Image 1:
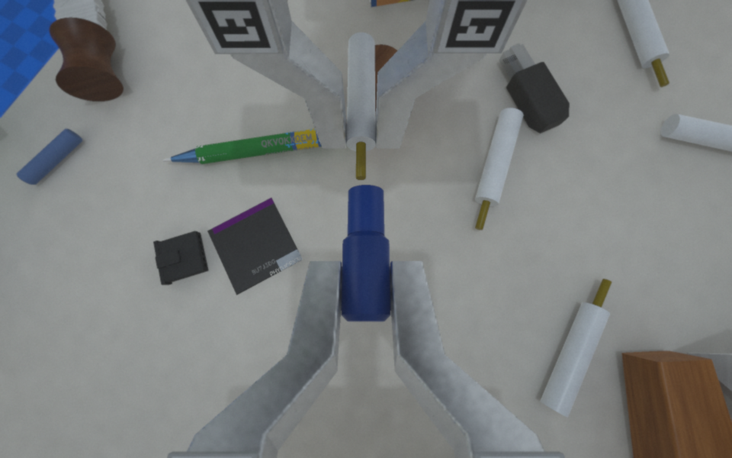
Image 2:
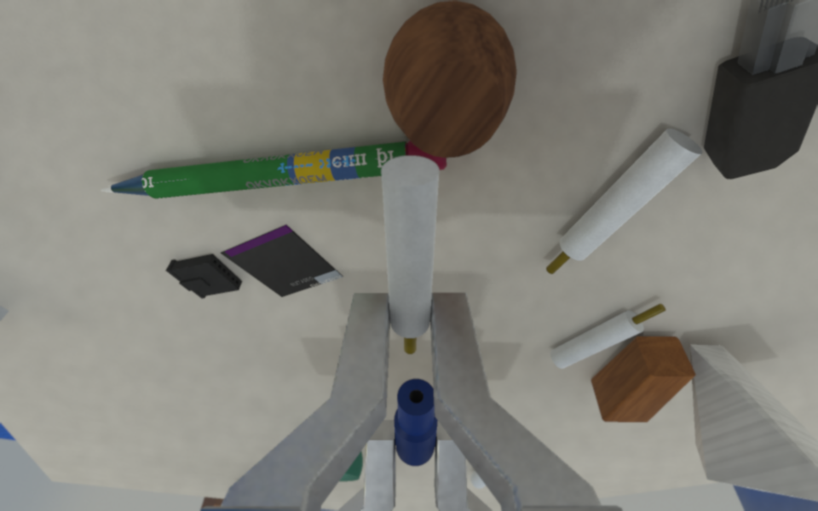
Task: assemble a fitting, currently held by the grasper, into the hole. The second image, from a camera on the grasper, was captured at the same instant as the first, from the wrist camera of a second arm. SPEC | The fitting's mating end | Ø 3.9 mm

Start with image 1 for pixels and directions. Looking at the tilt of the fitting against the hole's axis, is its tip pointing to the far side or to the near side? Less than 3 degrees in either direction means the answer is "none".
none

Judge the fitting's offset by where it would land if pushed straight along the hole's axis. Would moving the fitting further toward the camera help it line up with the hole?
Yes

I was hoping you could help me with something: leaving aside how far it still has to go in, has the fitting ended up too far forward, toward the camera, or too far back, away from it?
back
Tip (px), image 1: x=360, y=178
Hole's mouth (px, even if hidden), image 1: x=366, y=192
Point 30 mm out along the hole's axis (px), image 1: x=366, y=116
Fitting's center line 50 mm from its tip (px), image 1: x=361, y=70
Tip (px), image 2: x=410, y=349
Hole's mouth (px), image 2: x=416, y=396
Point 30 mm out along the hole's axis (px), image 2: x=417, y=342
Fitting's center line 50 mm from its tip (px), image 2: x=410, y=226
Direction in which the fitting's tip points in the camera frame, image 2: [0.00, 0.72, 0.69]
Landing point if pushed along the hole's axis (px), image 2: x=410, y=366
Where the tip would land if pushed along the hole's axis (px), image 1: x=360, y=203
